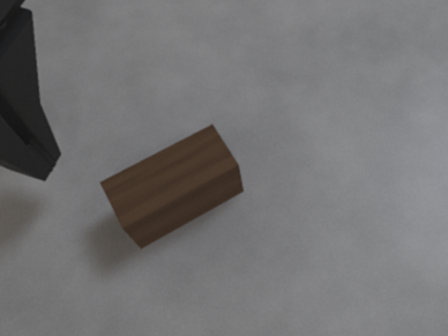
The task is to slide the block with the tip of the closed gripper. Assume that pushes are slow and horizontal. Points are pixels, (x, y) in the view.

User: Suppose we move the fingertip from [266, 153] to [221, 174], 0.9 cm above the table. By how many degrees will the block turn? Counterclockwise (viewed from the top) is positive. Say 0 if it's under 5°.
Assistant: 0
